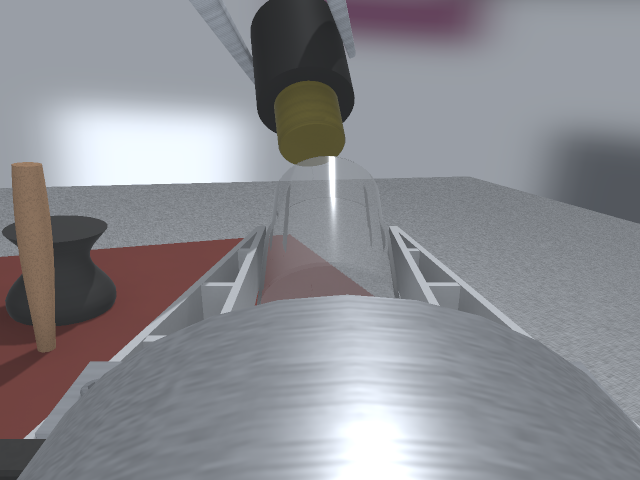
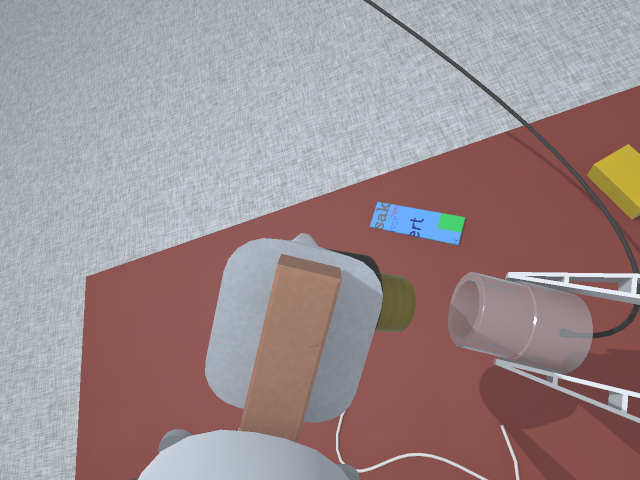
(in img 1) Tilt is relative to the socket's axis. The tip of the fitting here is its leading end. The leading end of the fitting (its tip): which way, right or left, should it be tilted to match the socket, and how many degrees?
Left, 7°

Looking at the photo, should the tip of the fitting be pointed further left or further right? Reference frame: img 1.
It should be pointed further left.

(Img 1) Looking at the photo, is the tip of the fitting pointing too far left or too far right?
It's pointing too far right.

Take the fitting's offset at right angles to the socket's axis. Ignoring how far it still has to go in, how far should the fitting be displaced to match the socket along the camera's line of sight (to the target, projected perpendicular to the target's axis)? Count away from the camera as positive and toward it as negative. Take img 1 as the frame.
+1.4 mm

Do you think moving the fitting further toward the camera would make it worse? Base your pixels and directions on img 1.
Yes

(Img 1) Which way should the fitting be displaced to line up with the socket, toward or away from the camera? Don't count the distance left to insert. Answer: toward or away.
away

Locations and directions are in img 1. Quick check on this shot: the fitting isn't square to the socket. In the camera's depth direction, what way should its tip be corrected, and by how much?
Toward the camera, 18°

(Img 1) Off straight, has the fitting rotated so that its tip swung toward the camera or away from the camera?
Away from the camera

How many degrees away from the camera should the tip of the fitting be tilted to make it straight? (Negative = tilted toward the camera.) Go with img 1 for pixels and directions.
-18°

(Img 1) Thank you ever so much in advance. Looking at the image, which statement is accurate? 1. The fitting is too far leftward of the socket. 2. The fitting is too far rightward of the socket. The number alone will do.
1

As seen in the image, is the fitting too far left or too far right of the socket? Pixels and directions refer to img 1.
Too far left
